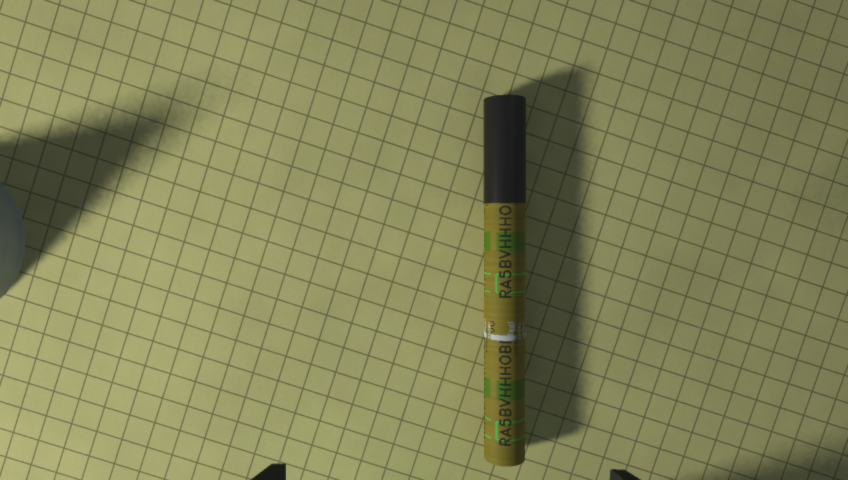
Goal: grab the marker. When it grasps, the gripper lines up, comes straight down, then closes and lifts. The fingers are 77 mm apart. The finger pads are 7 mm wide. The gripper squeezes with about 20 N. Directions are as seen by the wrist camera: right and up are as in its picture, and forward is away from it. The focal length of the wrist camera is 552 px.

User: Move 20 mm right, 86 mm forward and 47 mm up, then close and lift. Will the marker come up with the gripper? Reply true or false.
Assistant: true
